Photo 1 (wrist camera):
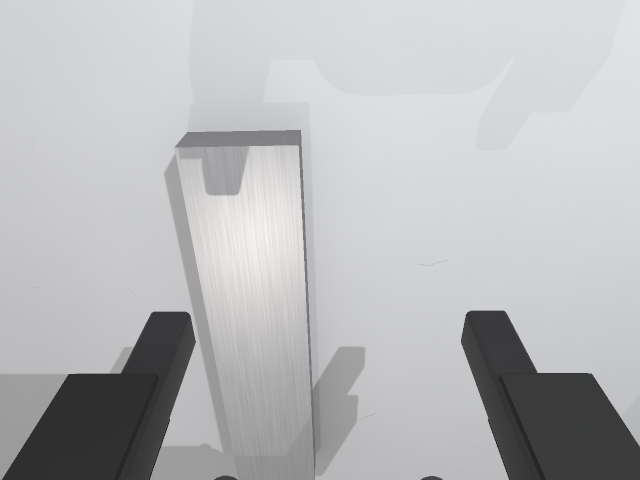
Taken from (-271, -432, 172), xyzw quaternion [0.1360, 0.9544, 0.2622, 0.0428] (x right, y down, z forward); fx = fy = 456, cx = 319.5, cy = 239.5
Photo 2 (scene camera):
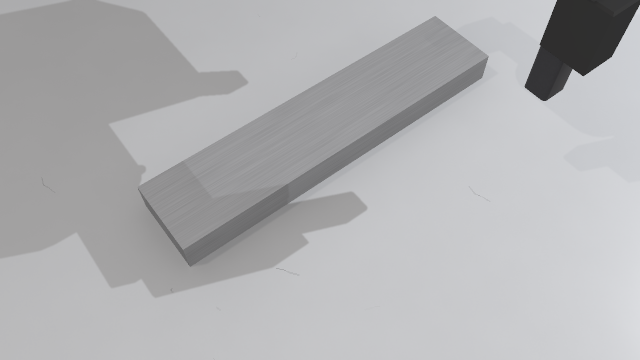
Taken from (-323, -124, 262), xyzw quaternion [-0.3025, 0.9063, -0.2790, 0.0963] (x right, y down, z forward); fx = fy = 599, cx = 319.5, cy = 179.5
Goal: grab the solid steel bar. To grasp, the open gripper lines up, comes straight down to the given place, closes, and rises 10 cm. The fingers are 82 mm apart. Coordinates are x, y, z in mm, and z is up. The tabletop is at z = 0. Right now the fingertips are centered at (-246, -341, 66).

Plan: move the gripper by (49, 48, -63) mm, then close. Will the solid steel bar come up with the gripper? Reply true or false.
true

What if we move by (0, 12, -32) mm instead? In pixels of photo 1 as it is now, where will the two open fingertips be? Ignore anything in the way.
(228, 295) and (445, 294)

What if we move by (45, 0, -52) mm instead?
(124, 266) and (320, 265)
